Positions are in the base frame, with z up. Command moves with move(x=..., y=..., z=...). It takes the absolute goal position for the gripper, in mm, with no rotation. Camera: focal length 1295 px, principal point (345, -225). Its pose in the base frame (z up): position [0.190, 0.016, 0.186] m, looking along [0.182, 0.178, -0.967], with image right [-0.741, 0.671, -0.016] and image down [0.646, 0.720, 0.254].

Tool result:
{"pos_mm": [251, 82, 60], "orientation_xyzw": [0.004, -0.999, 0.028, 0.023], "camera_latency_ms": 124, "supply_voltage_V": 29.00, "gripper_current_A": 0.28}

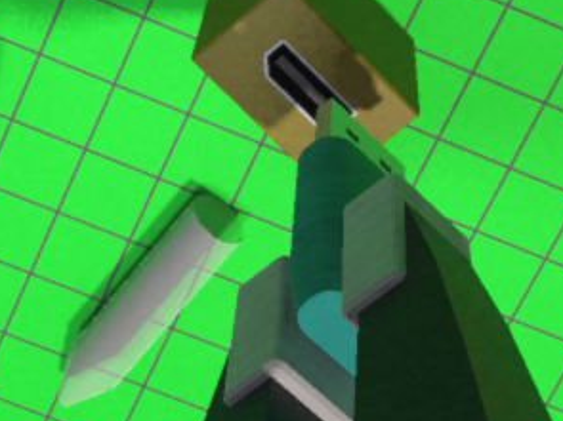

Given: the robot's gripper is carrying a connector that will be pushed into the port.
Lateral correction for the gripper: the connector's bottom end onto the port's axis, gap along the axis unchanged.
move(x=256, y=77, z=60)

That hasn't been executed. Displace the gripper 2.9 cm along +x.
move(x=280, y=82, z=60)
